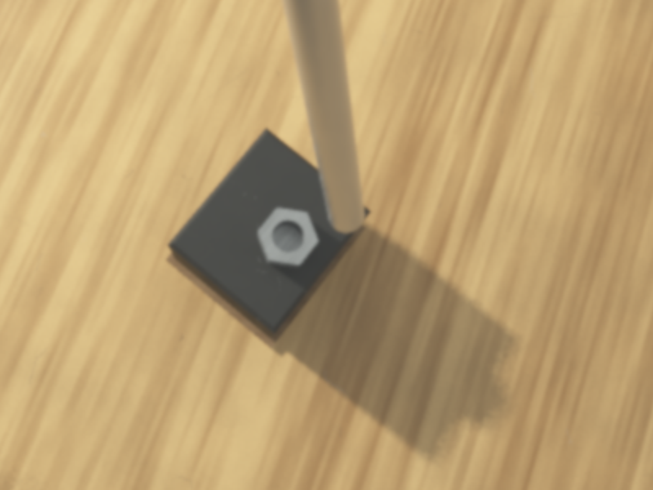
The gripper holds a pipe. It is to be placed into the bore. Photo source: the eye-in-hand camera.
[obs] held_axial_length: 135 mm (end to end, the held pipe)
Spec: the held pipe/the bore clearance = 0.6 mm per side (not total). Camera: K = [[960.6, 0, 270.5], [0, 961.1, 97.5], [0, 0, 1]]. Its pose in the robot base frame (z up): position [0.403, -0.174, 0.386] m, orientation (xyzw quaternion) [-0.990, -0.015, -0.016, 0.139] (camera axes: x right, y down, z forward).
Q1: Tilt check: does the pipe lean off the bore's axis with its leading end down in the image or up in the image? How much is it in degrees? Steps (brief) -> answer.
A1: Leading end at [346, 215]
50 mm back along its center line: [332, 130]
If it were straight, that would be at [373, 176]
The difference has a component of 47.7 px up in the image
At about 4.76 px/mm, that's 47.7 / 4.76 = 10.0 mm
Its rear end leans asin(10.0 / 50) = 12° that way, so its leading end points down in the image
=> Down, 12°
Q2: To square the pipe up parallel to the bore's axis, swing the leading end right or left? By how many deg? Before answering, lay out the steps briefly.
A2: Leading end at [346, 215]
50 mm back along its center line: [332, 130]
If it were straight, that would be at [373, 176]
The difference has a component of 39.3 px left
At about 4.85 px/mm, that's 39.3 / 4.85 = 8.1 mm
Its rear end leans asin(8.1 / 50) = 9° that way, so its leading end points right
=> Left, 9°
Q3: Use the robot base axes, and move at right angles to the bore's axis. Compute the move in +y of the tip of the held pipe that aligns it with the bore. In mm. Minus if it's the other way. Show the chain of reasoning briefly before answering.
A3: Move right ≈ -11.3 mm, along [1.00, 0.02, 0.00]
Move down in the image ≈ -3.9 mm, along [0.02, -1.00, 0.00]
y: -11.3 × 0.02 + -3.9 × -1.0 = 3.7 mm
=> 3.7
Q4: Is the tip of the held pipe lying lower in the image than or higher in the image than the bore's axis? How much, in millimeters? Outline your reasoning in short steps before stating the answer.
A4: Leading end at [346, 215], bore at [288, 236]
Gap along the axis ≈ 66.4 mm
Pushed straight in, it lands at [323, 248]
Its miss has a component of 12.2 px down in the image
Scale that way ≈ 3.13 px/mm
Offset = 12.2 / 3.13 = 3.9 mm
=> Lower, 3.9 mm
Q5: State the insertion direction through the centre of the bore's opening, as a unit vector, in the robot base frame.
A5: [0.00, 0.00, -1.00]
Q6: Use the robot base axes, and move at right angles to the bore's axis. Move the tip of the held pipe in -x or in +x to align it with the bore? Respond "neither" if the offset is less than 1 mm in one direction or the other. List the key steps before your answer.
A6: Move right ≈ -11.3 mm, along [1.00, 0.02, 0.00]
Move down in the image ≈ -3.9 mm, along [0.02, -1.00, 0.00]
x: -11.3 × 1.0 + -3.9 × 0.02 = -11.4 mm
=> -x
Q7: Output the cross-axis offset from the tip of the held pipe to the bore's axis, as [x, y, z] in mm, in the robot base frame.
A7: [-11.4, 3.6, 0.0]
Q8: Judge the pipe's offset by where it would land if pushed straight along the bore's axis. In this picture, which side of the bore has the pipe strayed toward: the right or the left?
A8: It has strayed toward the right.
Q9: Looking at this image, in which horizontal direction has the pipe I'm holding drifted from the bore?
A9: To the right.
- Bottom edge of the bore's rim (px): [288, 252]
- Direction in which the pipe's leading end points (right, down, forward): [0.13, 0.46, 0.88]
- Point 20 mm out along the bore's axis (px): [291, 226]
